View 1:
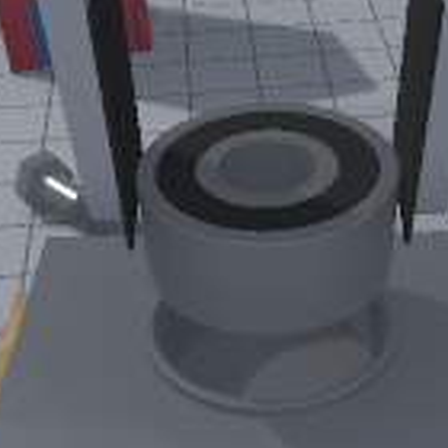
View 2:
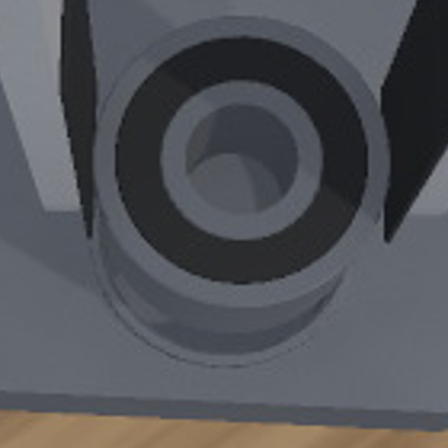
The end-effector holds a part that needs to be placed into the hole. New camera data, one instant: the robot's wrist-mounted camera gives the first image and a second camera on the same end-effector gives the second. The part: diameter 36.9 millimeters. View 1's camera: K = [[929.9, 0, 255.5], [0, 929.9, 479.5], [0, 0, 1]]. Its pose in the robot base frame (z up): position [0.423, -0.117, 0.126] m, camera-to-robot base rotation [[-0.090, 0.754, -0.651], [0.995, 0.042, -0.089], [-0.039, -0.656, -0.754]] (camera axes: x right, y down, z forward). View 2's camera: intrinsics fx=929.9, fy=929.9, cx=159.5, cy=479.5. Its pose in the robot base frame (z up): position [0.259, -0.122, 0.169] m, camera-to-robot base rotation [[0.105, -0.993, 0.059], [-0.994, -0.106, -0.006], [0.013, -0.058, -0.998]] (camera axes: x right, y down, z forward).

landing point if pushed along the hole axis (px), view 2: [224, 230]
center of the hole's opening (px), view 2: [225, 230]
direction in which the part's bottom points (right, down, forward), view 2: [-0.01, 0.06, 1.00]
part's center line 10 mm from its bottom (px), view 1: [268, 196]
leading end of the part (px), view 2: [231, 202]
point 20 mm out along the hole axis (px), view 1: [267, 207]
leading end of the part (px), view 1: [269, 255]
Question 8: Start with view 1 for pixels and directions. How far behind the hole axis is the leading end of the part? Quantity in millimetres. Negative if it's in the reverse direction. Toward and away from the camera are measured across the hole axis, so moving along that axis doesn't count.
0.0
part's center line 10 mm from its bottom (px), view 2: [238, 174]
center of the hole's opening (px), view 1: [271, 316]
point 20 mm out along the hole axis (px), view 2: [237, 179]
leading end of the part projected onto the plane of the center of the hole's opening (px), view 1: [271, 316]
